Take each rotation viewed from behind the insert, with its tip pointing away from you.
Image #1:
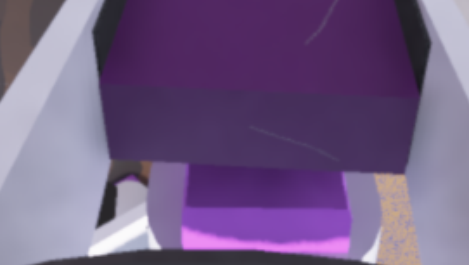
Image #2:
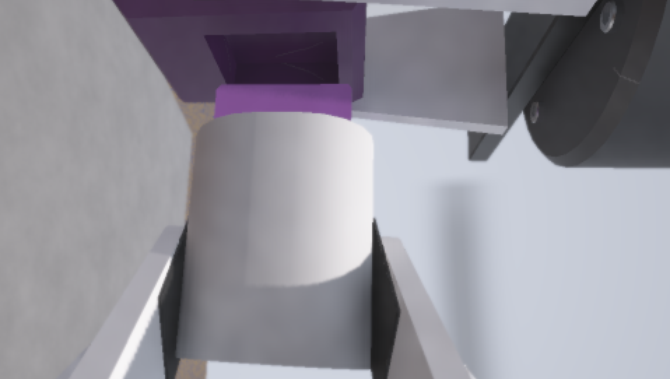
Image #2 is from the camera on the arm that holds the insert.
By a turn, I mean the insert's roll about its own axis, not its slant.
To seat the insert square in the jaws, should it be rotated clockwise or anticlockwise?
Clockwise
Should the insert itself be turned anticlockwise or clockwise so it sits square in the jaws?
Clockwise
